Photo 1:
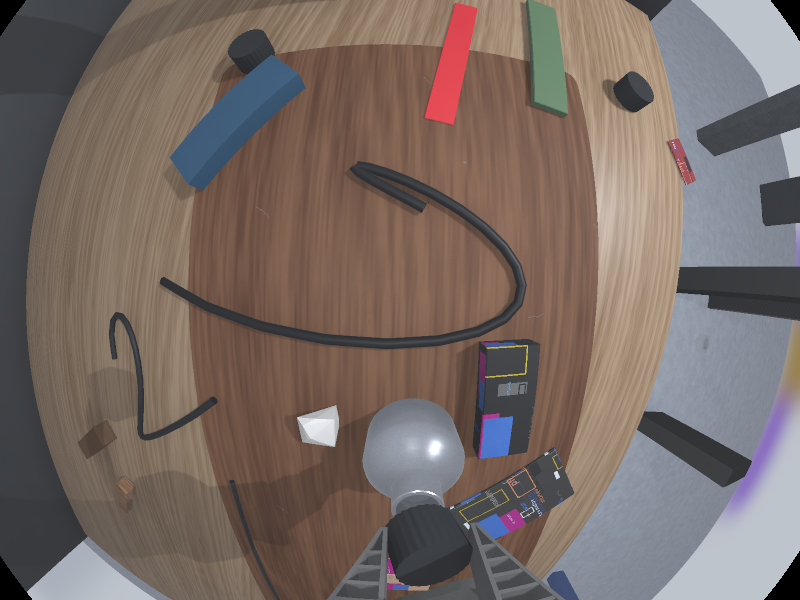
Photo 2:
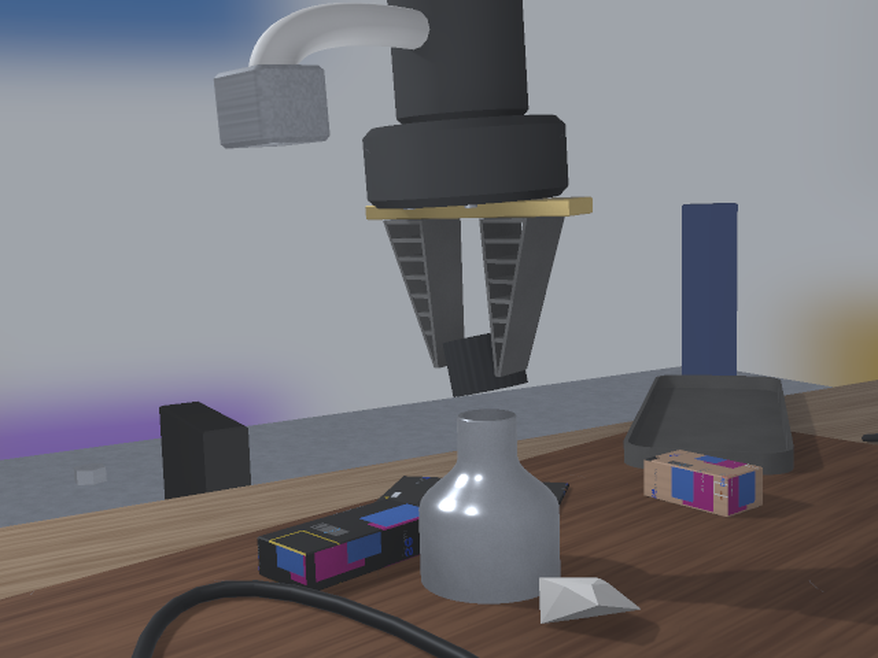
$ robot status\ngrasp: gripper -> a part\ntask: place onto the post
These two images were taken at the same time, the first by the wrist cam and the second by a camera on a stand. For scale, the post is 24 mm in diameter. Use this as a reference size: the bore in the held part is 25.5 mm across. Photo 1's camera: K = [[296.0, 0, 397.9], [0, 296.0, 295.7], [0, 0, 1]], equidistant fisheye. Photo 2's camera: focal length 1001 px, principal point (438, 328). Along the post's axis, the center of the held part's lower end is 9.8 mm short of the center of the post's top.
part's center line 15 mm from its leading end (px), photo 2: (483, 353)
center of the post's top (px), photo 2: (486, 414)
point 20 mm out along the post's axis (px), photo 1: (420, 542)
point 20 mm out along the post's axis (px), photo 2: (485, 365)
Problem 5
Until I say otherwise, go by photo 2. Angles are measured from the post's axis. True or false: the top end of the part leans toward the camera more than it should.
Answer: False
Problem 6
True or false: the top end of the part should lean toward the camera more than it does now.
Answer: True
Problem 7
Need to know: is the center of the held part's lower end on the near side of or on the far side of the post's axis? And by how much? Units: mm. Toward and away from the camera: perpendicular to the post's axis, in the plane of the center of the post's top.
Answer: 2 mm to the far side
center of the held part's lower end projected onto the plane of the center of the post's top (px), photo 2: (491, 413)
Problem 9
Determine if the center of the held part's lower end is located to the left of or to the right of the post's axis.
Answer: right
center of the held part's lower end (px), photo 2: (490, 389)
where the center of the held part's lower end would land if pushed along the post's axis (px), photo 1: (417, 513)
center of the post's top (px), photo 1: (417, 509)
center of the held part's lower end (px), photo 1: (418, 528)
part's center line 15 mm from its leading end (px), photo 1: (429, 553)
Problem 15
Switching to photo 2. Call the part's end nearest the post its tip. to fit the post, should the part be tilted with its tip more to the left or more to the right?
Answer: left
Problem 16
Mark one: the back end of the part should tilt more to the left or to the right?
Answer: right
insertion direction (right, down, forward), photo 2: [0.03, 0.99, 0.12]
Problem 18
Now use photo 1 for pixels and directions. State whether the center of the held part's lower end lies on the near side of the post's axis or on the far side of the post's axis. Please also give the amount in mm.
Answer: 3 mm to the far side
